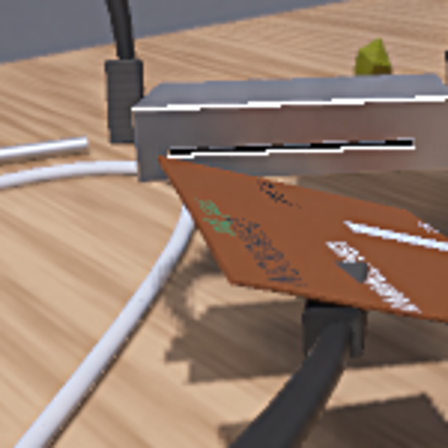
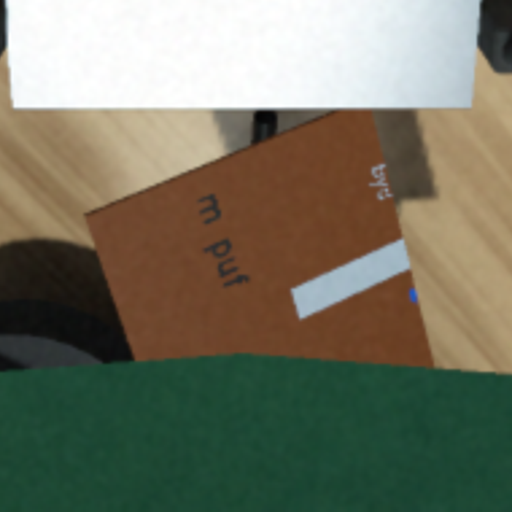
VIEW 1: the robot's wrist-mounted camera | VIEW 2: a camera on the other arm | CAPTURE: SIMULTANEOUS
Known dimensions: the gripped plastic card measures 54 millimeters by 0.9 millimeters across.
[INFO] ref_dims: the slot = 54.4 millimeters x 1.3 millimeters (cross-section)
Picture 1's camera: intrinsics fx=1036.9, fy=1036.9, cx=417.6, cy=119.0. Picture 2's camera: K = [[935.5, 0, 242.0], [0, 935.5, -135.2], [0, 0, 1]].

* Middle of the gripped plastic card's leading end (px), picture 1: [287, 185]
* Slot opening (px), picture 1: [293, 147]
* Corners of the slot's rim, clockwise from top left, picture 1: [173, 149], [409, 140], [409, 146], [174, 155]
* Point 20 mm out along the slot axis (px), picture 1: [290, 167]
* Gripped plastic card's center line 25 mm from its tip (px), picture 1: [316, 212]
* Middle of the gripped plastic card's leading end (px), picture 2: [231, 153]
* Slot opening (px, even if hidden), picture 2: [236, 77]
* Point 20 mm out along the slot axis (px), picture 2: [236, 180]
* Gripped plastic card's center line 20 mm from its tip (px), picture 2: [258, 247]
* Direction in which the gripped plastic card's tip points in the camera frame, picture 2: [-0.25, -0.93, -0.27]
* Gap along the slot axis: 17.6 mm
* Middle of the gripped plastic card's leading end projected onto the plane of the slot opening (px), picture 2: [230, 64]
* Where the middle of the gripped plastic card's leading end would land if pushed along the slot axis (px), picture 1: [289, 166]

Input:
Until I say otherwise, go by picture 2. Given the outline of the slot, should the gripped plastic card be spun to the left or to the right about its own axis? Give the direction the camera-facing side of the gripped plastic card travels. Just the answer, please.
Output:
Left

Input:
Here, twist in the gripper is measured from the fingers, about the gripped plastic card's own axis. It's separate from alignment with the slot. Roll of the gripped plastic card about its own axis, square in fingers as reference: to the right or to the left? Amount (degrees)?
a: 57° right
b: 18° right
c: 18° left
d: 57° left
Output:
b

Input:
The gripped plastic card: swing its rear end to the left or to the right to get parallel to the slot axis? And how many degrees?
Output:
14° left

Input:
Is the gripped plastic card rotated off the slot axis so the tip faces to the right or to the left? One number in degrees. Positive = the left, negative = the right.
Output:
+14

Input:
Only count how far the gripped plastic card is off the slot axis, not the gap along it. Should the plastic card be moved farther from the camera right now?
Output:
No

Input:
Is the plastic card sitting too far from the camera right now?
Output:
Yes

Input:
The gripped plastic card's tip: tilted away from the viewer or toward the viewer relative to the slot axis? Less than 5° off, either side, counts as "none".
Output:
none

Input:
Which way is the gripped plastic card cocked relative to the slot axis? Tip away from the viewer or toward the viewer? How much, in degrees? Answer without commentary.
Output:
1° away

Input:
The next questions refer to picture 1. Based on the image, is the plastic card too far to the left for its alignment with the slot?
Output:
Yes

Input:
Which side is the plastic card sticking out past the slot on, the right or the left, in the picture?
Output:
left
